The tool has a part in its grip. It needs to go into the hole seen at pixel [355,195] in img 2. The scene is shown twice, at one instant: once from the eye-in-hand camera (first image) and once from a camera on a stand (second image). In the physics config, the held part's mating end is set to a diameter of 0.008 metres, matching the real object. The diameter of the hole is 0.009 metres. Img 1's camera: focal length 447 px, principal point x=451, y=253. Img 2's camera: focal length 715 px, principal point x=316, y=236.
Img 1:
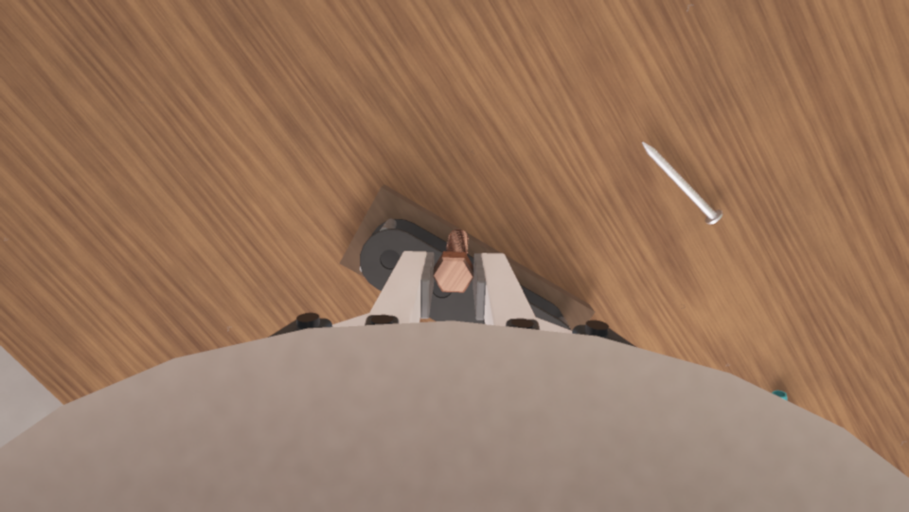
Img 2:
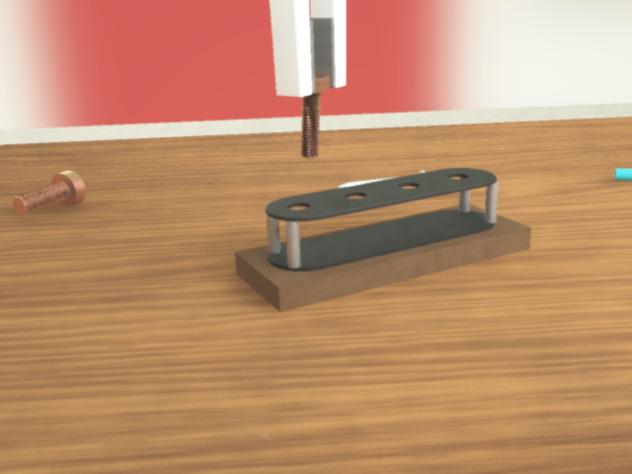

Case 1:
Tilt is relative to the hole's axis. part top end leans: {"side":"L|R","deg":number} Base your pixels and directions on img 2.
{"side":"R","deg":4}

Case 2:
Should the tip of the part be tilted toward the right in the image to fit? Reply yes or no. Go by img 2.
yes

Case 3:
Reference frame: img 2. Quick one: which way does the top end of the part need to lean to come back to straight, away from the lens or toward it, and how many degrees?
Away from the lens, 6°

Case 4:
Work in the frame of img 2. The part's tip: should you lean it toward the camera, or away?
toward

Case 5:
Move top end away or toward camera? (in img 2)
away

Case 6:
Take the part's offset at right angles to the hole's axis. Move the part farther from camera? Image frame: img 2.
No

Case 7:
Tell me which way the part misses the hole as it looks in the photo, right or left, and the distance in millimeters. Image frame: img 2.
Left, 18.9 millimeters

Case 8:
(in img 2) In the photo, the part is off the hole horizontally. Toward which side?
The left side

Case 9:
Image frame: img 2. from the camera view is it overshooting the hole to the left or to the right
to the left
